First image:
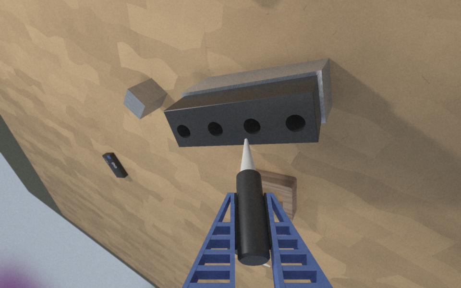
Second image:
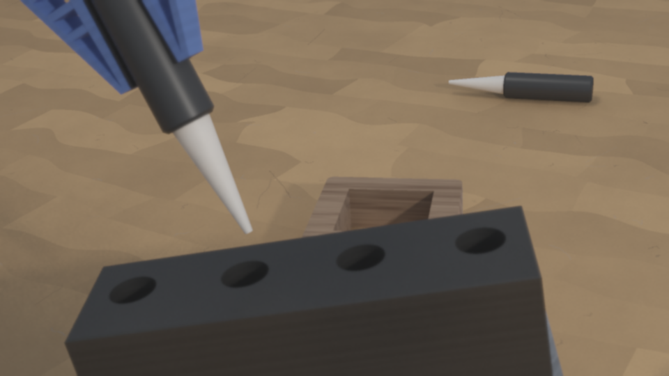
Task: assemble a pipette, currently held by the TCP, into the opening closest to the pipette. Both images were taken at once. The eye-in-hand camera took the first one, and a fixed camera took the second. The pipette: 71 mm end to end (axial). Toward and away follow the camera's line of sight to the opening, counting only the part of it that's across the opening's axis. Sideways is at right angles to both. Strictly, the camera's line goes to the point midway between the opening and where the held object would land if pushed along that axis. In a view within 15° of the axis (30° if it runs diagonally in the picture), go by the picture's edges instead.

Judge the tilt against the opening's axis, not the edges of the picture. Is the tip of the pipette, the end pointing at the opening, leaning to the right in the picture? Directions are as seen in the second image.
Yes
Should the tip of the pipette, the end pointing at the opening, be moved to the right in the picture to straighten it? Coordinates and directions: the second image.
No
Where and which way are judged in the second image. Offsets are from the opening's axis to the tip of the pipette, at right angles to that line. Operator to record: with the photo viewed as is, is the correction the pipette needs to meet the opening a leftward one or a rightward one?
Leftward
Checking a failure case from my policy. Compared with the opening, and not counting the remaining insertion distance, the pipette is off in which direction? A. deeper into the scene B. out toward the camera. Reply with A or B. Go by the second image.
A
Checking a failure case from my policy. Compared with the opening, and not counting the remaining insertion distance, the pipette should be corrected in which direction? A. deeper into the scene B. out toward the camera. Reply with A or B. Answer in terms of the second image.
B
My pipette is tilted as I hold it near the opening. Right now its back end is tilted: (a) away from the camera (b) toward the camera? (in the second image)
a
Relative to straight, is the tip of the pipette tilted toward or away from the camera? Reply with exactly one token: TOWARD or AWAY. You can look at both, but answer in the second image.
TOWARD
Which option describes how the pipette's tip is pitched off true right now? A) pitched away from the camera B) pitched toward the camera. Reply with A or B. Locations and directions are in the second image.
B
